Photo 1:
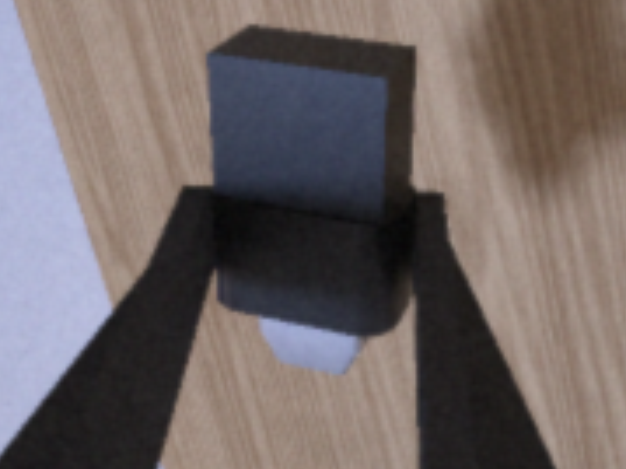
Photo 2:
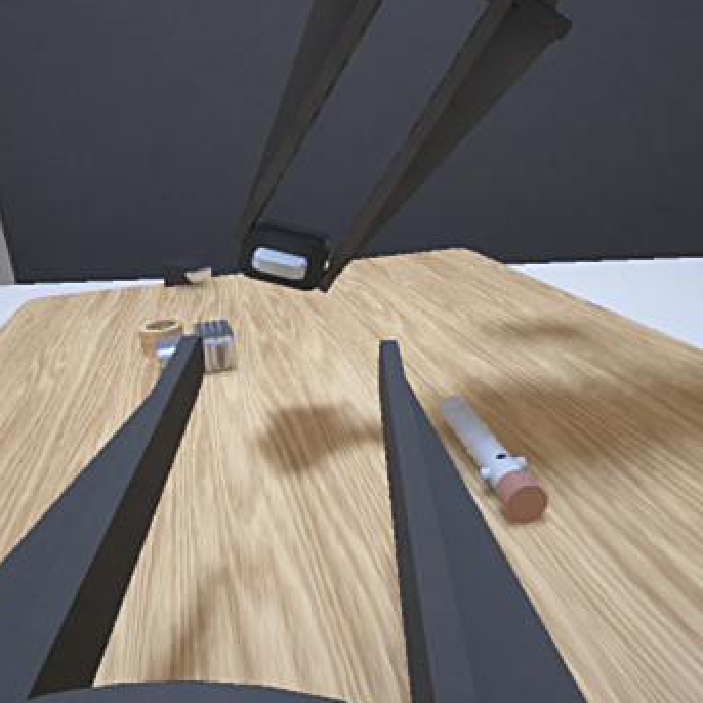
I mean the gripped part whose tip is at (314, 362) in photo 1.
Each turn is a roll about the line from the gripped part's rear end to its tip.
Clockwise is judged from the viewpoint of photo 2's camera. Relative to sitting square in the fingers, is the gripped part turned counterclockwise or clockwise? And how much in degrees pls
Counterclockwise, 18°
